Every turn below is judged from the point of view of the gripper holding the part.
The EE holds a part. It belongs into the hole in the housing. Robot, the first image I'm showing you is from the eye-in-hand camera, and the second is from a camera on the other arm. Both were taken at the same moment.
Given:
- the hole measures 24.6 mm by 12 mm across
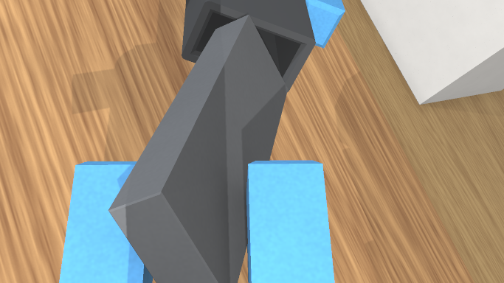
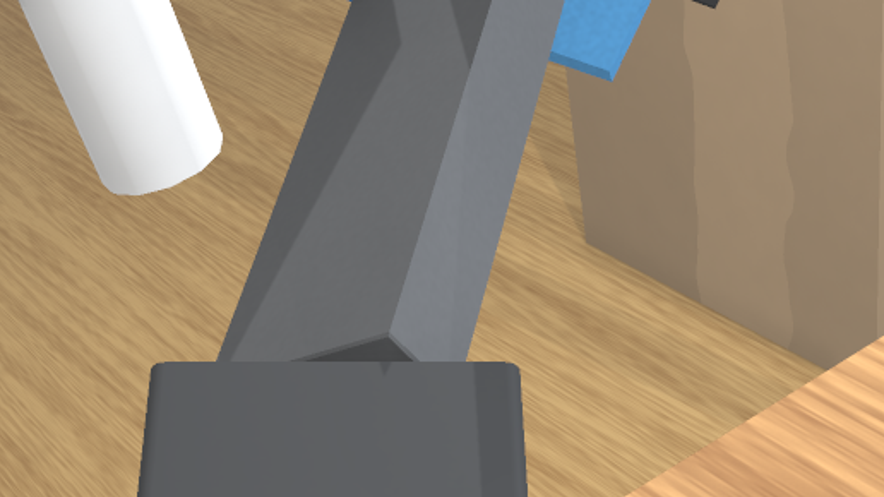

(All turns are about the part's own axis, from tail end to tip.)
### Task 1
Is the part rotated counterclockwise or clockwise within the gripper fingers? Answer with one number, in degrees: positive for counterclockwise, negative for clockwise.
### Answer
28.1
